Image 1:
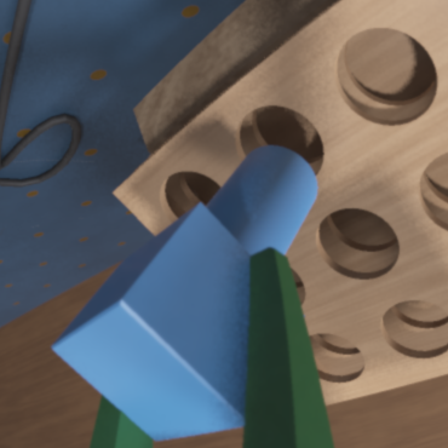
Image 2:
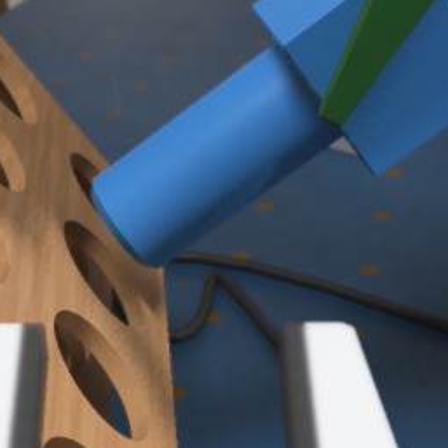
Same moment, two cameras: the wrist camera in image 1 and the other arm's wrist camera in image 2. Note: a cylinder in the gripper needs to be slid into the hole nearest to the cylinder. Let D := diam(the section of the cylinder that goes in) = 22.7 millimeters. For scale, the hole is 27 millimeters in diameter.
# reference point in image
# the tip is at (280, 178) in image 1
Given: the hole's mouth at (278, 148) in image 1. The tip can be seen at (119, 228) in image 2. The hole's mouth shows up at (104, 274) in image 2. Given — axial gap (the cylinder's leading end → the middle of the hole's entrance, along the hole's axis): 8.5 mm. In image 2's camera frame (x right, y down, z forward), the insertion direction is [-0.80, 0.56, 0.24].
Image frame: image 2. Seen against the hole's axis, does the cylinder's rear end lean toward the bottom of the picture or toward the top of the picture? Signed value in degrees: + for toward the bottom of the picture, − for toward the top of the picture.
-1.0

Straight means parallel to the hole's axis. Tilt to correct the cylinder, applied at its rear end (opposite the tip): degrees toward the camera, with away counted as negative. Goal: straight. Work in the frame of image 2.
3.8°

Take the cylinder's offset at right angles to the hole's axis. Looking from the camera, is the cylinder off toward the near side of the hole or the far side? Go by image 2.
Near side

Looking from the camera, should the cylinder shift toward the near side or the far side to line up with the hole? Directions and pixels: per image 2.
Far side

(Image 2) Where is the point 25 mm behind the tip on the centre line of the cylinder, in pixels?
(218, 156)

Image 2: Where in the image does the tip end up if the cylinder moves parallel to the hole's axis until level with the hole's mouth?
(87, 252)

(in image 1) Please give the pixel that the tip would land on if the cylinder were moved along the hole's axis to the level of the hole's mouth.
(288, 164)

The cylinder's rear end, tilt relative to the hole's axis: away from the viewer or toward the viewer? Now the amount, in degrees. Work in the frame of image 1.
3.5° away

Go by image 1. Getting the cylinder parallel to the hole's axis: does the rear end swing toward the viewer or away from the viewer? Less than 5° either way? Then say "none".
none
